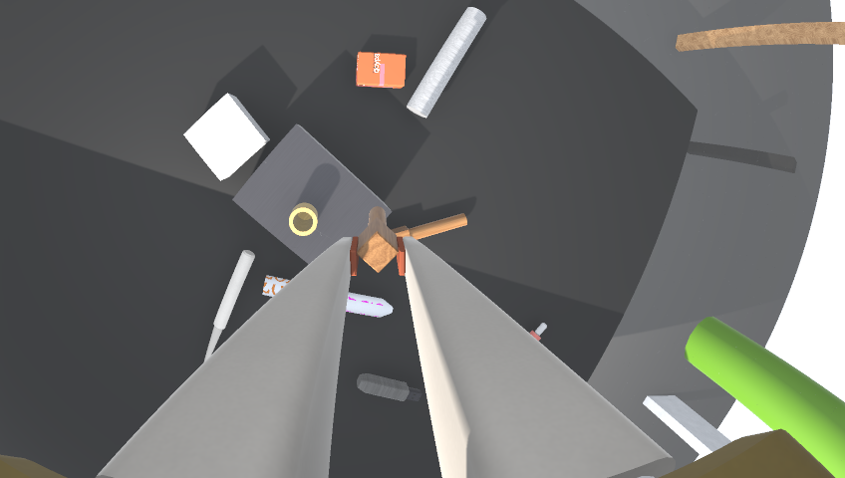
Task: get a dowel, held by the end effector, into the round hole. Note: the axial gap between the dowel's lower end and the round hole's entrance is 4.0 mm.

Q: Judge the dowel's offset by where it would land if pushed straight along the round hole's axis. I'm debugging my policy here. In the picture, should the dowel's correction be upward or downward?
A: Downward
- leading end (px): (377, 214)

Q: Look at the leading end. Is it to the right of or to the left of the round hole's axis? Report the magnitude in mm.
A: right, 37.3 mm

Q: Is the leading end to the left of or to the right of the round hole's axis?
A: right
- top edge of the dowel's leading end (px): (377, 206)
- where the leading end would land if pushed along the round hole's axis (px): (376, 212)
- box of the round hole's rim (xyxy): [292, 211, 313, 231]
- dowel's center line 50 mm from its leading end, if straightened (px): (396, 242)
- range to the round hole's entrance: 18.6 cm

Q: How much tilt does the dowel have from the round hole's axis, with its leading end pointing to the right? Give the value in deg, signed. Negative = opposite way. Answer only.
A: 8

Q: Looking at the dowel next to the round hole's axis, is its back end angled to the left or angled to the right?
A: left
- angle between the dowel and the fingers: 0°
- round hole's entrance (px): (303, 221)
